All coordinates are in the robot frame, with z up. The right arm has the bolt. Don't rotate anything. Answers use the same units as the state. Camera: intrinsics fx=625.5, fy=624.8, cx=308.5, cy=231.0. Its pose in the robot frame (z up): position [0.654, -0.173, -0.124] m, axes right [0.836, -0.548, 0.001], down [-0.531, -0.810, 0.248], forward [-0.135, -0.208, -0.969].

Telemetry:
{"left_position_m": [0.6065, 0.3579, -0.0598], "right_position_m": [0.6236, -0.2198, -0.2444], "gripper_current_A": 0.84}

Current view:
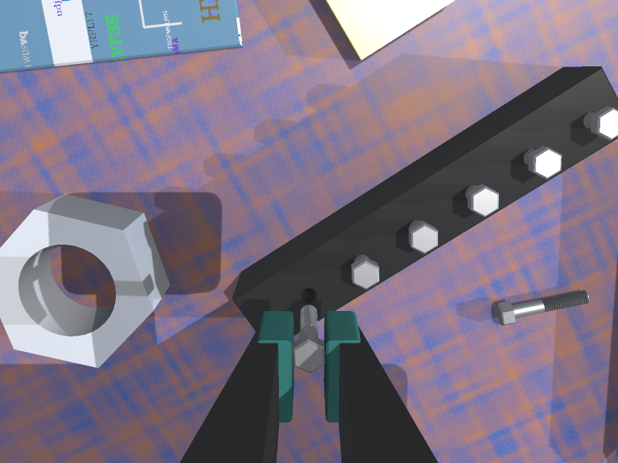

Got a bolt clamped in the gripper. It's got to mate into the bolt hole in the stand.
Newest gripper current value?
0.84 A
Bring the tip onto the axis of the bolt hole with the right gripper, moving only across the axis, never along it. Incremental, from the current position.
[0.0000, 0.0000, 0.0000]
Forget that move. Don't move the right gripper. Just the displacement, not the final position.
[0.0000, 0.0000, 0.0000]
